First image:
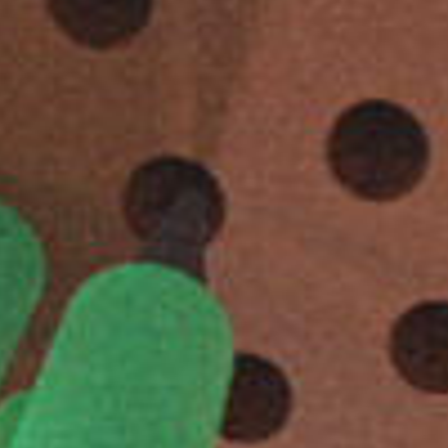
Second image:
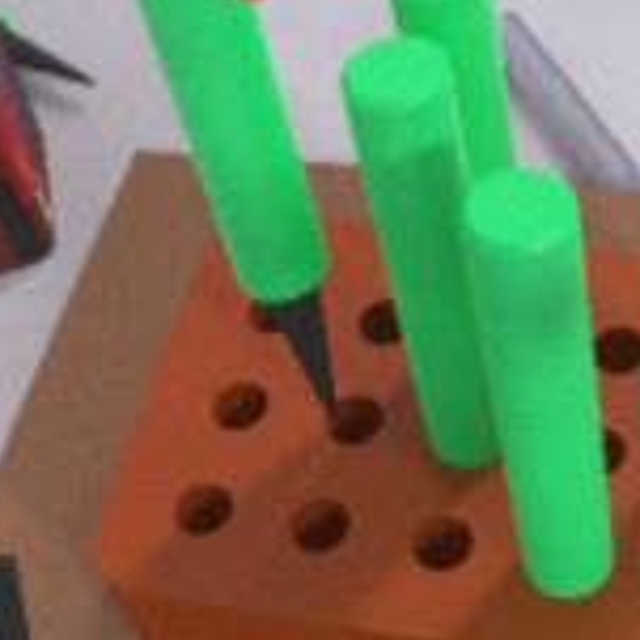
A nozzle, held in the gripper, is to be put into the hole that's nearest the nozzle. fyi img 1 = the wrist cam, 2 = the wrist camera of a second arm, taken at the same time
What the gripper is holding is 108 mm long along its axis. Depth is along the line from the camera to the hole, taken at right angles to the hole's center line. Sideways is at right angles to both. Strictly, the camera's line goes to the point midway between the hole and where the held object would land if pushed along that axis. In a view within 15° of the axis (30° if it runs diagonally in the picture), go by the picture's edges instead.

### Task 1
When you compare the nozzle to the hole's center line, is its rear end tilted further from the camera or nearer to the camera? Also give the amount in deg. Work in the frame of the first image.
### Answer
0°
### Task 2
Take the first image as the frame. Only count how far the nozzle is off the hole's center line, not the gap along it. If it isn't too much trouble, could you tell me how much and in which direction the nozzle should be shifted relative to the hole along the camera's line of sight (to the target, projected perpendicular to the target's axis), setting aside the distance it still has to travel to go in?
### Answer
2.3 mm away from the camera
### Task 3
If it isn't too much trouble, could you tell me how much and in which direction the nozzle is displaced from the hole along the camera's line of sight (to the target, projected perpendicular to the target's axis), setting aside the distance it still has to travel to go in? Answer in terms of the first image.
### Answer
2.3 mm toward the camera
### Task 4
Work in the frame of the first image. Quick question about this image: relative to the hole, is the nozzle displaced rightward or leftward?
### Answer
It's displaced rightward.
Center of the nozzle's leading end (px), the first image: (194, 197)
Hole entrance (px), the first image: (174, 206)
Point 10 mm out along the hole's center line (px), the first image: (160, 243)
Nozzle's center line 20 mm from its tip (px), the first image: (168, 278)
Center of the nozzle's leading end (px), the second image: (332, 413)
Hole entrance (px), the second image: (353, 420)
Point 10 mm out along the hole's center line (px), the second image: (341, 381)
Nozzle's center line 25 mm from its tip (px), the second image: (297, 308)
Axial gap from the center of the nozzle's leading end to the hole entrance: 2.8 mm
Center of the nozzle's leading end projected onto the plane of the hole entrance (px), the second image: (336, 423)
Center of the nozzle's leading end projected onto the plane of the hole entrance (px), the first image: (197, 187)
